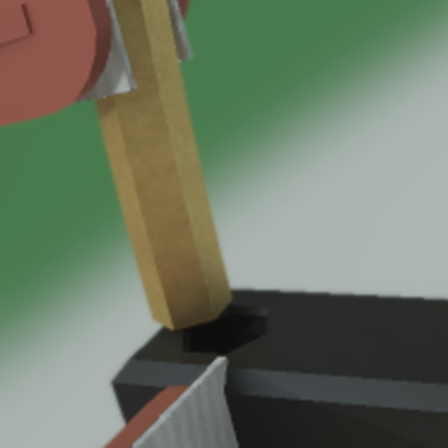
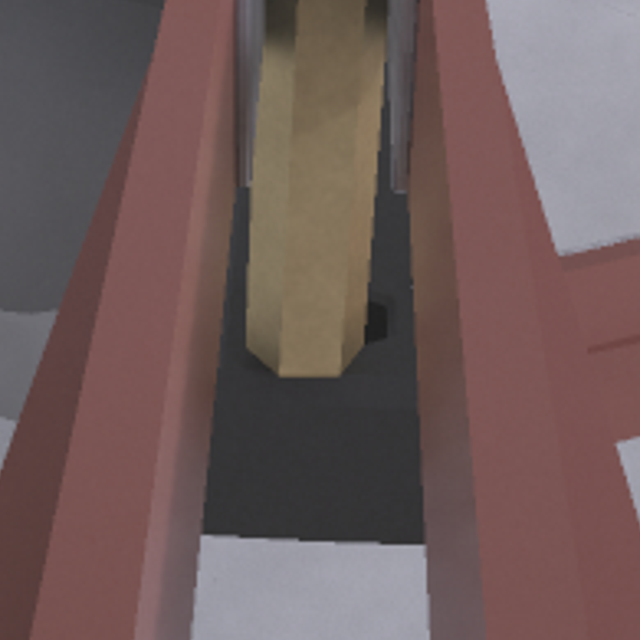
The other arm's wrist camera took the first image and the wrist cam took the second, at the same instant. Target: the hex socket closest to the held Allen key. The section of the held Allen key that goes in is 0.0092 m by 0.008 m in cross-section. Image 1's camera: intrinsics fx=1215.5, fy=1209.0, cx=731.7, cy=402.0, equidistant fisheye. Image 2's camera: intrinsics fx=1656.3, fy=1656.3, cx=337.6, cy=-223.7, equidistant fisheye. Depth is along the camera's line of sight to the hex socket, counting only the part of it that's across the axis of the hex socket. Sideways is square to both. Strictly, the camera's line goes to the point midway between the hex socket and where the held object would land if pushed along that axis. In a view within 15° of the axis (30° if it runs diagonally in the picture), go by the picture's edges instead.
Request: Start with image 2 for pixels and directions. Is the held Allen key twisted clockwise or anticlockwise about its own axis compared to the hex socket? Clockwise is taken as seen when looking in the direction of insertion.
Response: Clockwise

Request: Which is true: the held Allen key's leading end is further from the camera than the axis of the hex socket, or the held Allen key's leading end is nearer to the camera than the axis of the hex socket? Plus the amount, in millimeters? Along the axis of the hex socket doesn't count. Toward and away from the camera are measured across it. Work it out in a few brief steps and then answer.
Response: Image 2: leading end at (304, 352), hex socket at (335, 313)
Image 1: leading end at (193, 313), hex socket at (226, 329)
Let g be the gap along the axis, d the offset away from image 2's camera, and s the offset to the right in image 2
s ≈ -2.3 mm
In image 2 it looks -3.2 mm out along the axis: 0.83 g + 0.55 d + 0.01 s = -3.2
In image 1 it looks 2.6 mm out along the axis: 0.9 g - 0.28 d - 0.34 s = 2.6
Solving: g = 0.2 mm, d = -6.0 mm
Final answer: 6.0 mm nearer
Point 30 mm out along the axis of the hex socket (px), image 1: (162, 57)
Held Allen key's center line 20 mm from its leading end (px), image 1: (150, 143)
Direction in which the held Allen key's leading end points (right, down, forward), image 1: [0.03, 0.83, 0.55]
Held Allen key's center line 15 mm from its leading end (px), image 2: (313, 187)
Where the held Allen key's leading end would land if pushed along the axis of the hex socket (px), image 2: (304, 353)
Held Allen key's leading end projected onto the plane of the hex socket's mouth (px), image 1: (194, 315)
